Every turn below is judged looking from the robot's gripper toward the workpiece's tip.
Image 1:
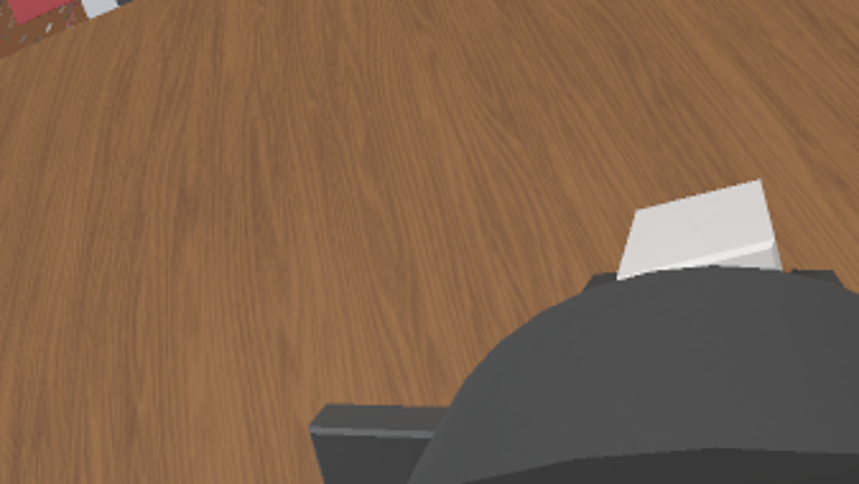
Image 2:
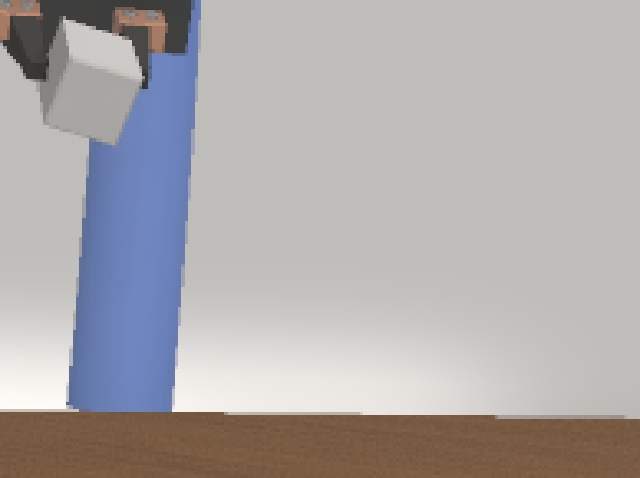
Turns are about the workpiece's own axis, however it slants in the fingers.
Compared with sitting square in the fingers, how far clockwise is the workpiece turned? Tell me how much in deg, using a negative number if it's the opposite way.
-13.7
